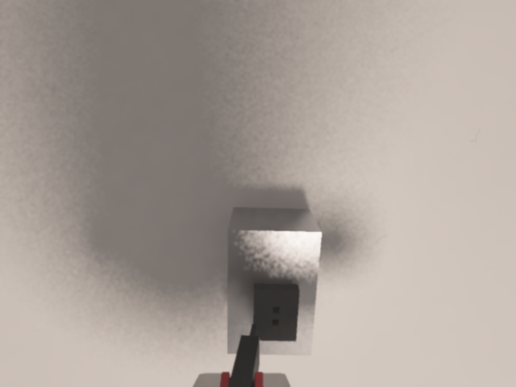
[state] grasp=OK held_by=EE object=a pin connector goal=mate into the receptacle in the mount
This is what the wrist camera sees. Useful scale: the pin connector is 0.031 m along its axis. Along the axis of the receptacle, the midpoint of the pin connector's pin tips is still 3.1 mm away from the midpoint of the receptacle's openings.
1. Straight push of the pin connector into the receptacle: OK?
Not yet. Tilt the pin connector's rear end 7° to the right, pivoting on its tip. Shift the pin connector 8 mm to the right and 4 mm toward the viewer. Then push it straight in.
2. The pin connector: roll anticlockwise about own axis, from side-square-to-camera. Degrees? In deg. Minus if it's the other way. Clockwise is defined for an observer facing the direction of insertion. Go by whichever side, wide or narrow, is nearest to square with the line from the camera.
10
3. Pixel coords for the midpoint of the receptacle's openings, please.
[275, 316]
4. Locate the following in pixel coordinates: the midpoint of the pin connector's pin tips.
[254, 332]
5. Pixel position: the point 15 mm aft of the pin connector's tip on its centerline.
[247, 364]
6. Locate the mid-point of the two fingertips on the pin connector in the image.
[242, 381]
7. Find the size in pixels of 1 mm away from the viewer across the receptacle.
2.4
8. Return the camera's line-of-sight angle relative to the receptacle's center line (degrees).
36°
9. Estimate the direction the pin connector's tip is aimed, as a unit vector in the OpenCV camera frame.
[0.12, -0.26, 0.96]
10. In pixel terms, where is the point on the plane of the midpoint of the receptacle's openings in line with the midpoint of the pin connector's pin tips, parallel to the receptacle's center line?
[254, 326]
